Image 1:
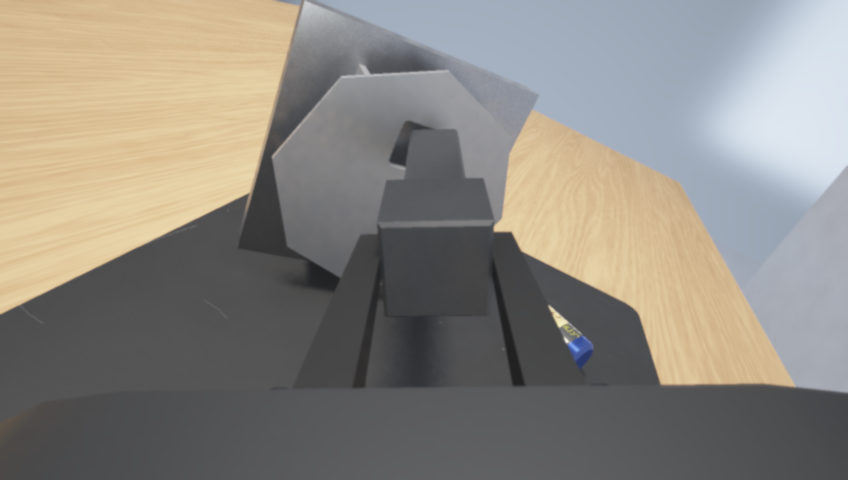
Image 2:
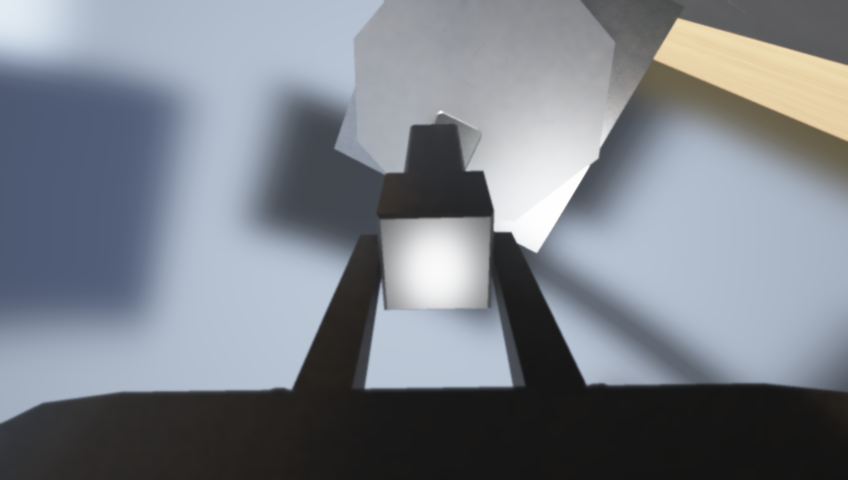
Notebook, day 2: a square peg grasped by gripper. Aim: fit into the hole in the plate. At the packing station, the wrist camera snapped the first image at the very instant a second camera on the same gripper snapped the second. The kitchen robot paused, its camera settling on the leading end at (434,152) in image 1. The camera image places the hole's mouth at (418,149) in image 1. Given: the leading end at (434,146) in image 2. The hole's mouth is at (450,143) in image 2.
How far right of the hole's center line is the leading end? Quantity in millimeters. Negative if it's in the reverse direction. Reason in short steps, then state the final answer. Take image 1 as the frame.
Leading end at (434,152), hole at (418,149)
Gap along the axis ≈ 5.7 mm
Pushed straight in, it lands at (430,146)
Its miss has a component of 12.7 px right
Scale that way ≈ 2.34 px/mm
Offset = 12.7 / 2.34 = 5.4 mm
=> 5.4
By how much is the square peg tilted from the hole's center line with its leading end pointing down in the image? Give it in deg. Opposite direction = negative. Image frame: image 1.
6
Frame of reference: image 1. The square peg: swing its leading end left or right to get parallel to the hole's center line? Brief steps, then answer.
Leading end at (434,152)
50 mm back along its center line: (435,201)
If it were straight, that would be at (475,213)
The difference has a component of 39.3 px left
At about 3.0 px/mm, that's 39.3 / 3.0 = 13.1 mm
Its tail end leans asin(13.1 / 50) = 15° that way, so its leading end points right
=> left
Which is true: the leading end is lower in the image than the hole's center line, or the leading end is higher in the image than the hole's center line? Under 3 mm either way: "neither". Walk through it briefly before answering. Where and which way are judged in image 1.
Leading end at (434,152), hole at (418,149)
Gap along the axis ≈ 5.7 mm
Pushed straight in, it lands at (430,146)
Its miss has a component of 1.3 px up in the image
Scale that way ≈ 2.24 px/mm
Offset = 1.3 / 2.24 = 0.6 mm
=> neither
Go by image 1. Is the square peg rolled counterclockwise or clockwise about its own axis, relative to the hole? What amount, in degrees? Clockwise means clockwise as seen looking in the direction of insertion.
counterclockwise, 24°
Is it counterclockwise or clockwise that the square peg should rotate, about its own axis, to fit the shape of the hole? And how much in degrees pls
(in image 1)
clockwise, 24°
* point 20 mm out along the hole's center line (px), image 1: (430,169)
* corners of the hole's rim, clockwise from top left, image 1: (405,120), (448,134), (429,175), (388,163)
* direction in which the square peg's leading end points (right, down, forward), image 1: [0.01, -0.46, 0.89]
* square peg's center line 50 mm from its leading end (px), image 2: (435,194)
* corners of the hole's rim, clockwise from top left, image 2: (438,111), (482,132), (461,174), (420,154)
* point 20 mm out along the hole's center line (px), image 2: (438,153)
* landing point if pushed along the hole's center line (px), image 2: (437,144)
